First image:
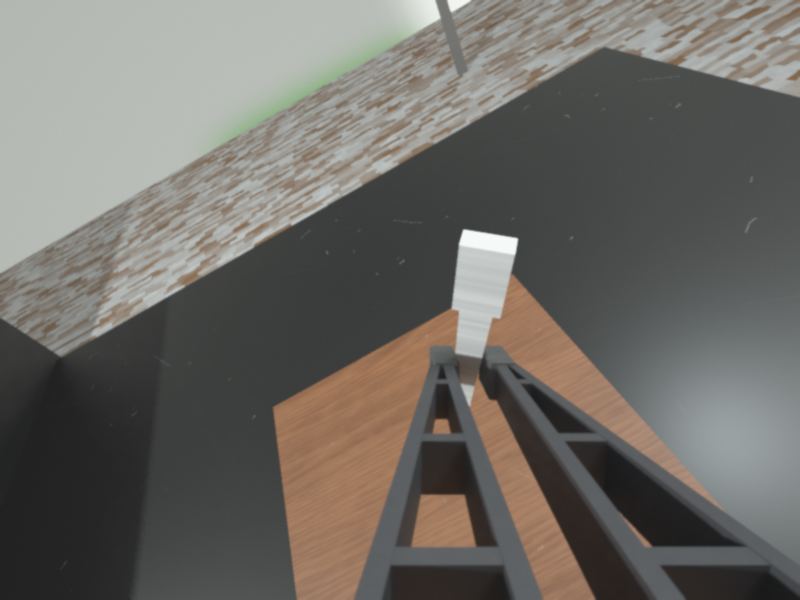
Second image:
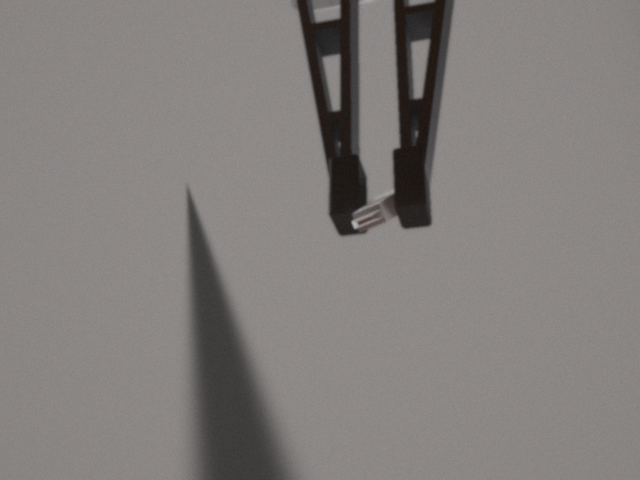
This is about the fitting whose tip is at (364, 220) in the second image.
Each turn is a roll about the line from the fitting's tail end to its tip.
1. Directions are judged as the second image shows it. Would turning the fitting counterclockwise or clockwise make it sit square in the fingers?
Clockwise
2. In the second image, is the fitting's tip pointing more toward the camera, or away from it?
Toward
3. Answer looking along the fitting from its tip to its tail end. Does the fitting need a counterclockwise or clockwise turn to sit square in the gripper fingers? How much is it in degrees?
16 degrees clockwise
